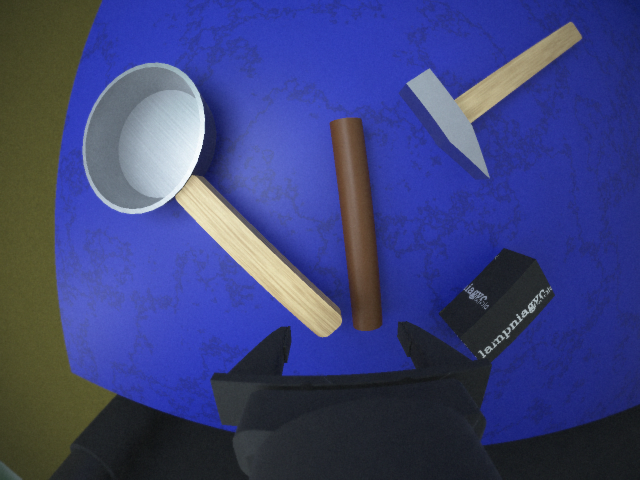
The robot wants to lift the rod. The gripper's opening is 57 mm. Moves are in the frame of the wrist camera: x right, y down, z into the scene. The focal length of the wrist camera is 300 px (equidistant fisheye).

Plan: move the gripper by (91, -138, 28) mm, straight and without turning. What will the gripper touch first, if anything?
Nothing

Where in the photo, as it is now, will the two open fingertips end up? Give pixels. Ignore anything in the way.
(430, 110) and (499, 118)

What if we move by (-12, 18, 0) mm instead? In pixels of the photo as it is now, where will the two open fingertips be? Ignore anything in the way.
(269, 363) and (373, 360)

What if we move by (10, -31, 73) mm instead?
(312, 264) and (387, 261)

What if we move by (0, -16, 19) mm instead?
(293, 297) and (390, 293)

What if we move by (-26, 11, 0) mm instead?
(244, 350) and (349, 349)

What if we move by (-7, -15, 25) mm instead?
(282, 296) and (376, 293)

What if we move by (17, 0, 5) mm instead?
(323, 330) and (424, 324)

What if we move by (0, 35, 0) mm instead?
(292, 390) and (393, 386)
